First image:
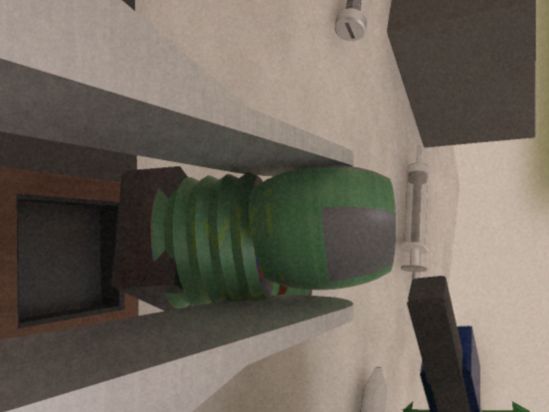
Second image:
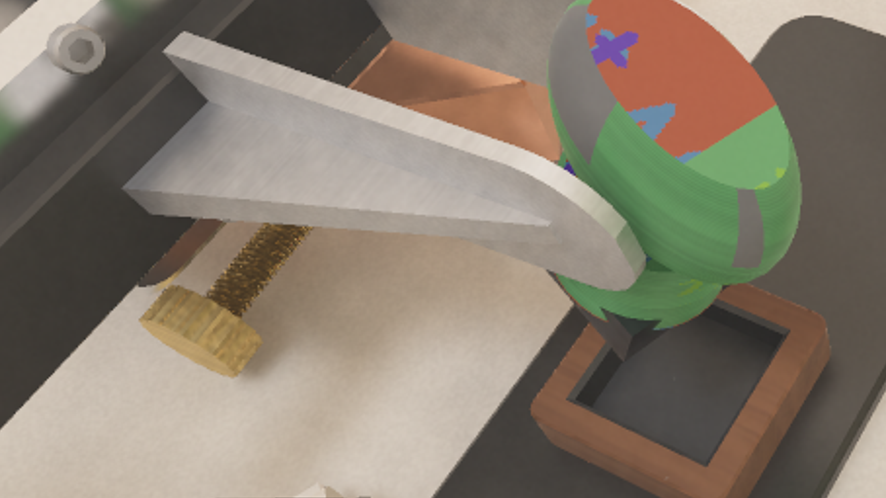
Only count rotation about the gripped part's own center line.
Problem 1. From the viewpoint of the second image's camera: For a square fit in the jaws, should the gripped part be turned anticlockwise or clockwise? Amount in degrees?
anticlockwise, 19 deg

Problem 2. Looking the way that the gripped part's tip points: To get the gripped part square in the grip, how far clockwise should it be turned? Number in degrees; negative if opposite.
-19
